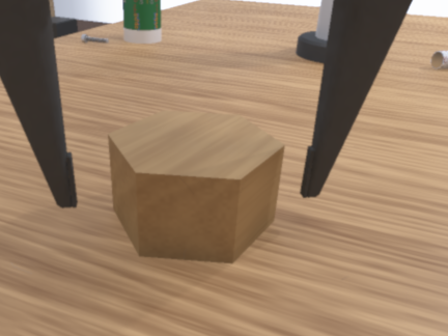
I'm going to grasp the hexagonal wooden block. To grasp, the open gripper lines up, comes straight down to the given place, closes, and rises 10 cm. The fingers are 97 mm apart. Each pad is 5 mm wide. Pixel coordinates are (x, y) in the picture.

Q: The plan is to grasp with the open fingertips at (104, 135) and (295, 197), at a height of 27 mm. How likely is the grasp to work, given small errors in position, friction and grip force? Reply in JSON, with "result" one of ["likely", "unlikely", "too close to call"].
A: {"result": "likely"}
